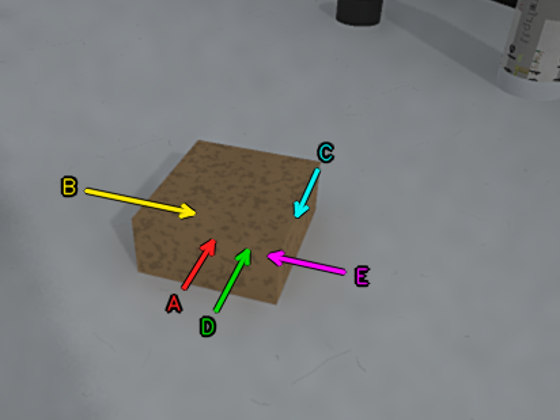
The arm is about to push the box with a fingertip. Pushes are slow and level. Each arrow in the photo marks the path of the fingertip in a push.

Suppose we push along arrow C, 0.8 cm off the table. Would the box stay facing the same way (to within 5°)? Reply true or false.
false
